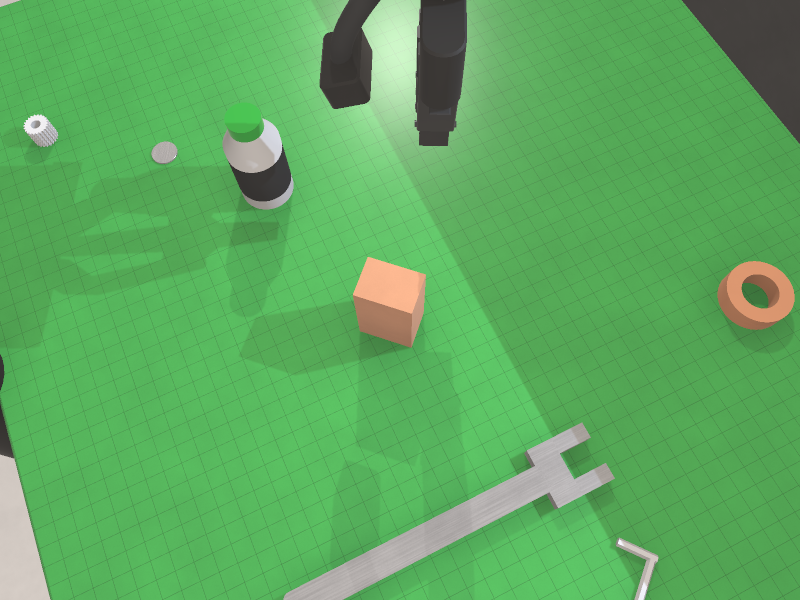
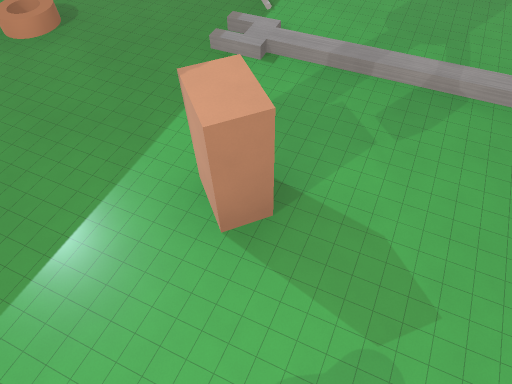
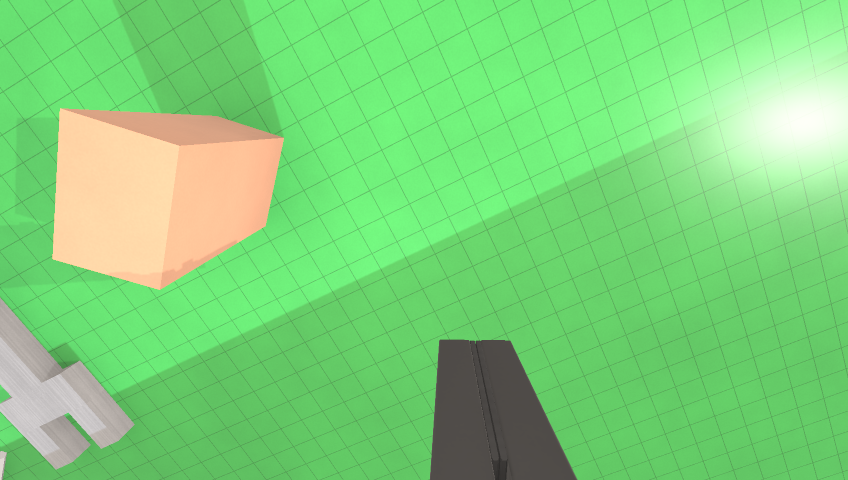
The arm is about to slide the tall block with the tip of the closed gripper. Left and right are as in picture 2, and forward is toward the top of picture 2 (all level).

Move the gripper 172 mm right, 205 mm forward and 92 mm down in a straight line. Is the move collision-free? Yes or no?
Yes
